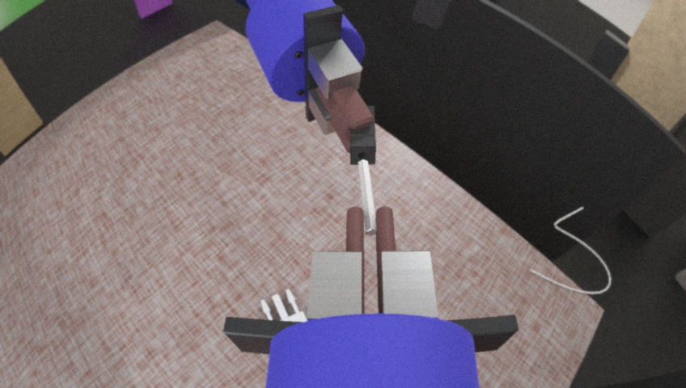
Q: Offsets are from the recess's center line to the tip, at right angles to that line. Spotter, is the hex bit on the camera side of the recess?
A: Yes
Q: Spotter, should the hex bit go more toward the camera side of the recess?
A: No
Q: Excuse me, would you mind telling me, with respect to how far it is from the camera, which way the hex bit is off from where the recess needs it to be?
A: Too near the camera
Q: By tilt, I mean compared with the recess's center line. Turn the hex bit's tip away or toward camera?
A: toward
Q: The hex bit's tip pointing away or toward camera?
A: away
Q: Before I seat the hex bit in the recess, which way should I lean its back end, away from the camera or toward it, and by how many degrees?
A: Away from the camera, by 4.7 degrees.
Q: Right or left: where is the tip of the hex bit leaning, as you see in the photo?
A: left
